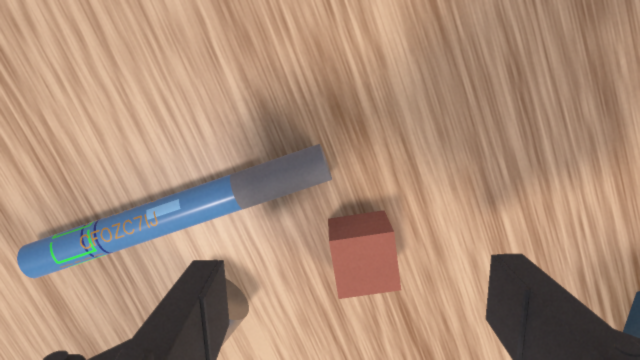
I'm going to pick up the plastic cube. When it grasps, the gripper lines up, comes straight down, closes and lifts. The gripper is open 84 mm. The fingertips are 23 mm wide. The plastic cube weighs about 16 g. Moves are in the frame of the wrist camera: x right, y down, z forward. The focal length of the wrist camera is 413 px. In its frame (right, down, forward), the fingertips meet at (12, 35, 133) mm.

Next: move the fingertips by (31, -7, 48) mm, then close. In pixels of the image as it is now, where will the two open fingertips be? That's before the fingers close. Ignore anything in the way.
(321, 247) and (512, 243)

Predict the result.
It's held firmly, and lifts cleanly.
